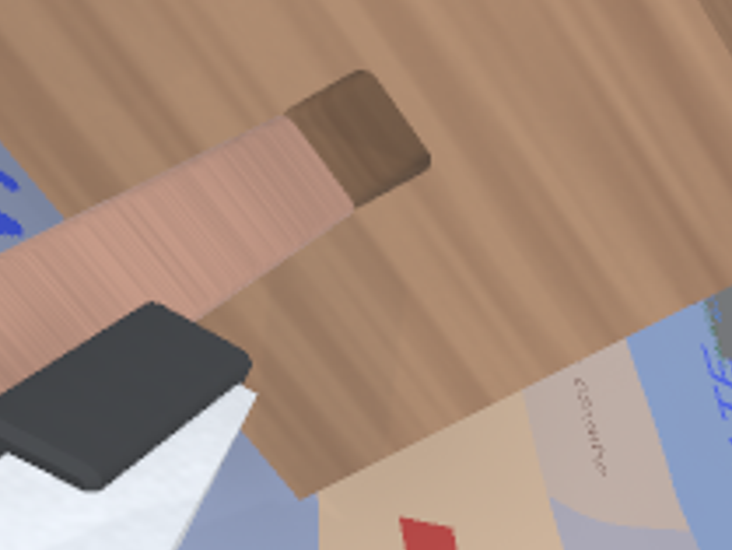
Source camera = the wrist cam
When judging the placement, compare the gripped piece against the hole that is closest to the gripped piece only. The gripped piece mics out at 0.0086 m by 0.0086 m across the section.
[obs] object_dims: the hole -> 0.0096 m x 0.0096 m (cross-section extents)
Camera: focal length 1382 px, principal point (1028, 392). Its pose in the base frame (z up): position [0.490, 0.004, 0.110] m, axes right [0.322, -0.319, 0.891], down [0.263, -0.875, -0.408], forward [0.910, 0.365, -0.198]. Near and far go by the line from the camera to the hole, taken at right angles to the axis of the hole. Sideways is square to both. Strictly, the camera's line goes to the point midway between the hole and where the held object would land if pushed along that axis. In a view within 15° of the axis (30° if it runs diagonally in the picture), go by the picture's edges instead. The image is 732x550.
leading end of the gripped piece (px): (279, 185)
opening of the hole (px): (357, 140)
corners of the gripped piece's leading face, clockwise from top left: (198, 161), (287, 110), (360, 209), (272, 256)
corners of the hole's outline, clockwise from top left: (275, 115), (366, 63), (437, 164), (348, 213)
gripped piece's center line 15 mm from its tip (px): (167, 250)
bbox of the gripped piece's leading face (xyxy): [198, 110, 360, 256]
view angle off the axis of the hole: 30°
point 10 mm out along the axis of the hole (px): (300, 173)
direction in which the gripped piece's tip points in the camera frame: [0.01, -0.43, 0.90]
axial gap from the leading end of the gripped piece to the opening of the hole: 13 mm
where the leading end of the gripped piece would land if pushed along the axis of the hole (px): (354, 141)
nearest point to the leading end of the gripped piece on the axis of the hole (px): (282, 184)

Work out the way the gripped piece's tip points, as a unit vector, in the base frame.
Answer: [0.71, 0.70, 0.00]

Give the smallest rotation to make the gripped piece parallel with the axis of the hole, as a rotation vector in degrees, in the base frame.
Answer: [0, 0, 0]

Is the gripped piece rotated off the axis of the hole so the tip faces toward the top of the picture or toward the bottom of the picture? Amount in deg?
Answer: 0°

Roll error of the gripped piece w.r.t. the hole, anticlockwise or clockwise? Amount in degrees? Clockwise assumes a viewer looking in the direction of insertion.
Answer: 0°

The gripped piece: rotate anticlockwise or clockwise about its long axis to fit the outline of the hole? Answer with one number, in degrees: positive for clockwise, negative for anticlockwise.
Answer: 0
